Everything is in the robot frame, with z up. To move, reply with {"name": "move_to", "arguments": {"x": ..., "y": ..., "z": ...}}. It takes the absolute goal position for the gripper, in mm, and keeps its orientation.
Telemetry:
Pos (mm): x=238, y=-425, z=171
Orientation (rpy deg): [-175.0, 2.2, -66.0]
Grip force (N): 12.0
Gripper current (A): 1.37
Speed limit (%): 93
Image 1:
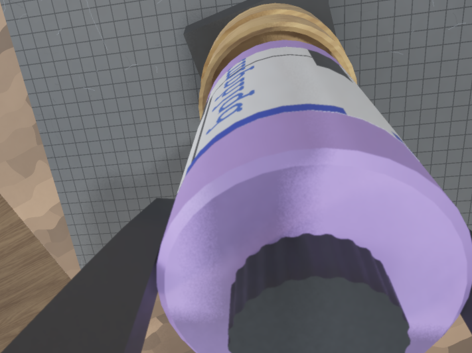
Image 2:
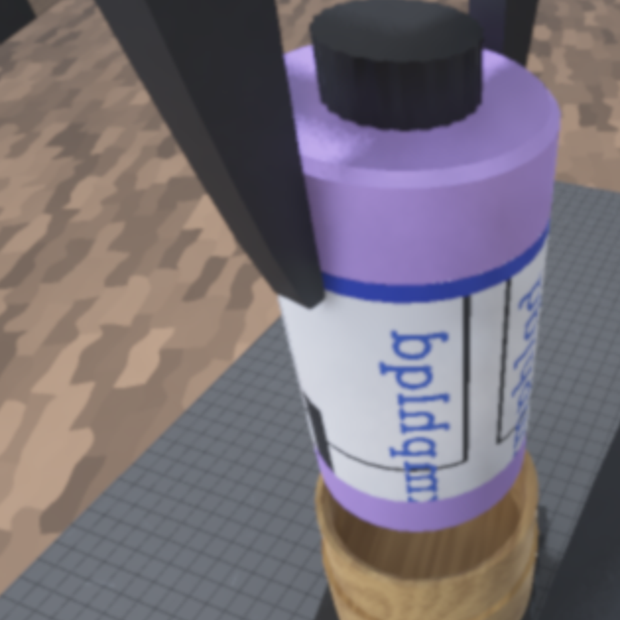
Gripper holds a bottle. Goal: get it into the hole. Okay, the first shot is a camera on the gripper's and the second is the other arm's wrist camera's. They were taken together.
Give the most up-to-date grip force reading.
12.0 N

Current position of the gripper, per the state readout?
x=238, y=-425, z=171
